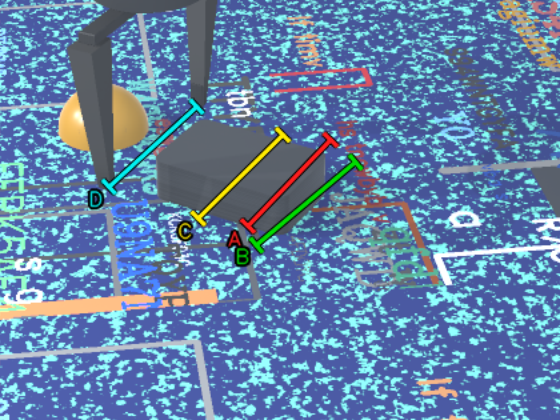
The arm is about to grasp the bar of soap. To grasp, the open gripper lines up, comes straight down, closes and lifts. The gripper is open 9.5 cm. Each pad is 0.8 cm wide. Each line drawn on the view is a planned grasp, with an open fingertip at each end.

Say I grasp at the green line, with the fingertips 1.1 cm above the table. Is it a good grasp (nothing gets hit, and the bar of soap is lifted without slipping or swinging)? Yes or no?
No
